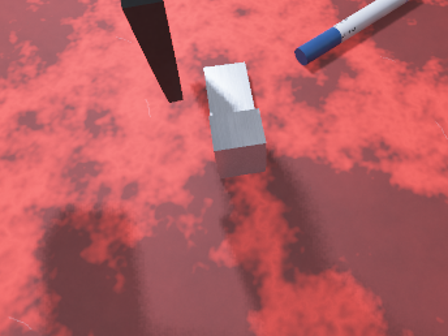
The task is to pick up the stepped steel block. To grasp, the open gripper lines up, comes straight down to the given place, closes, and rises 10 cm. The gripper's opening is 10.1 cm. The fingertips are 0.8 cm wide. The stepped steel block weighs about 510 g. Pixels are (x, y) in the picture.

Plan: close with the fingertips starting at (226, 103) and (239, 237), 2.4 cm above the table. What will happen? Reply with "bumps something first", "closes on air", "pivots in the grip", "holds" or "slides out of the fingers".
holds
